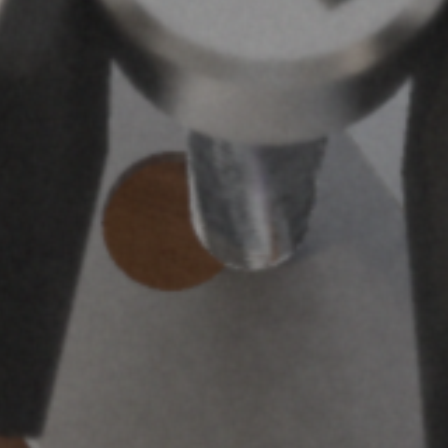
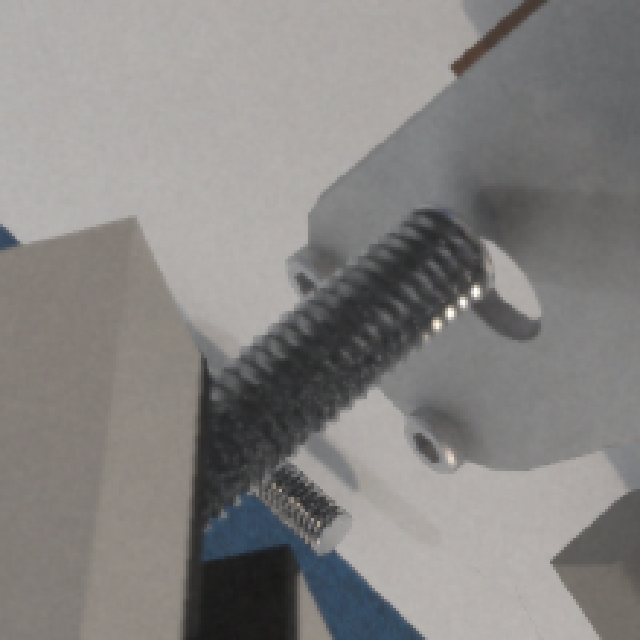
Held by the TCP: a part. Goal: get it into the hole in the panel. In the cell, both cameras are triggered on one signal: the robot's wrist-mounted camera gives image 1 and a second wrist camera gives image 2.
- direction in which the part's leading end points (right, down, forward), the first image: [-0.06, 0.48, 0.87]
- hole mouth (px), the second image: (494,288)
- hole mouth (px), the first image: (172,219)
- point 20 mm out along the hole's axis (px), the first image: (176,124)

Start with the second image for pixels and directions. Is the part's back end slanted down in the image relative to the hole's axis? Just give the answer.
yes

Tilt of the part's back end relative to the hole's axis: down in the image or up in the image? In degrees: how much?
down, 2°

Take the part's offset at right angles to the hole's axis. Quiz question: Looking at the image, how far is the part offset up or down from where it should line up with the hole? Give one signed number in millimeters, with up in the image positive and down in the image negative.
+4.0 mm
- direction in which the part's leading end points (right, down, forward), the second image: [0.72, -0.62, 0.31]
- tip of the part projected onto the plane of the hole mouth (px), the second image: (475,230)
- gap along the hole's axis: 2.0 mm
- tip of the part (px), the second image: (455,246)
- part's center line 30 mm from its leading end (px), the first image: (263,44)

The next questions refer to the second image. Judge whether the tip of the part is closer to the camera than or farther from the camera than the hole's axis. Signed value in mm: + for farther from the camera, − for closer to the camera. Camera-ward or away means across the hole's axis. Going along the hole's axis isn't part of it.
-3.1

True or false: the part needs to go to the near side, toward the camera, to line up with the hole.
False
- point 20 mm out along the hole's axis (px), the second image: (290,452)
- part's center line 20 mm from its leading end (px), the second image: (246,420)
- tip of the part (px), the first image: (251,210)

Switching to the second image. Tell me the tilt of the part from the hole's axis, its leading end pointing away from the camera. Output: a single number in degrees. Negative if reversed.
-1
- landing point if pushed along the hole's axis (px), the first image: (250,218)
